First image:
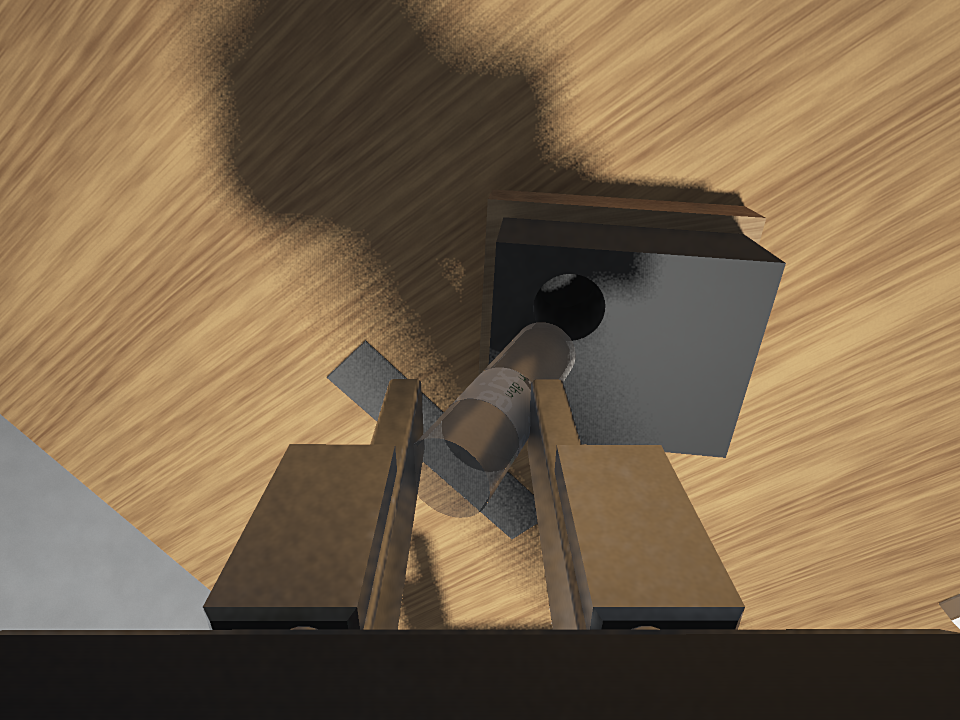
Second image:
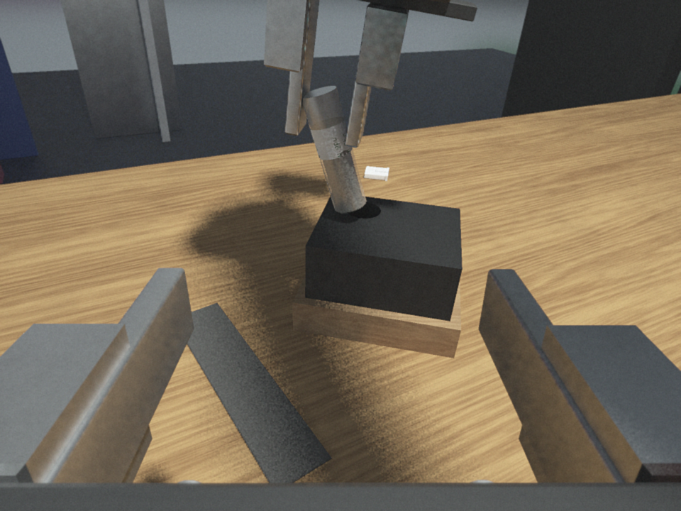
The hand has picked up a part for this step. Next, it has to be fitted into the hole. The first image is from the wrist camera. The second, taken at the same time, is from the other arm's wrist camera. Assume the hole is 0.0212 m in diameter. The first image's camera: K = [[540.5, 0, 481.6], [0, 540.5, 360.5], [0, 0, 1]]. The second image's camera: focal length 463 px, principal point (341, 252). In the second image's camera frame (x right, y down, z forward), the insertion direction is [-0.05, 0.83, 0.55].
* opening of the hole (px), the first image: (568, 308)
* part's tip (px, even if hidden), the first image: (545, 350)
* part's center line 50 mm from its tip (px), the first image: (476, 439)
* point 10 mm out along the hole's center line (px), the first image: (570, 321)
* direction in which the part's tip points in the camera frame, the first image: [0.40, -0.40, 0.82]
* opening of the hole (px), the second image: (363, 209)
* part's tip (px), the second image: (350, 206)
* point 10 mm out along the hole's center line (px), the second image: (364, 194)
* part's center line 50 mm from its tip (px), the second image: (326, 120)
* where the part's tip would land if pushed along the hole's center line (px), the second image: (350, 217)
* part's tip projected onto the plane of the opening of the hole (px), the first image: (545, 340)

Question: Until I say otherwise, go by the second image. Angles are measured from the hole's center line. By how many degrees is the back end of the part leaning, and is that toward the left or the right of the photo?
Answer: 18°, toward the left.

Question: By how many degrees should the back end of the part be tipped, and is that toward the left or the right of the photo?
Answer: 18°, toward the right.

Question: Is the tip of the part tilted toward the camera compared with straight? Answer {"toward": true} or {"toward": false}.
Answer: {"toward": true}

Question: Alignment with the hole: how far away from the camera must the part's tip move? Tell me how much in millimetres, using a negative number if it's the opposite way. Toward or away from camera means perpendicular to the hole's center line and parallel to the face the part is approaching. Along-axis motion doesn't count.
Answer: 10.2

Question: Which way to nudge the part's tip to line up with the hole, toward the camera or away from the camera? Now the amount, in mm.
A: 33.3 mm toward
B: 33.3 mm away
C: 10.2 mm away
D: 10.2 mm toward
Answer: C
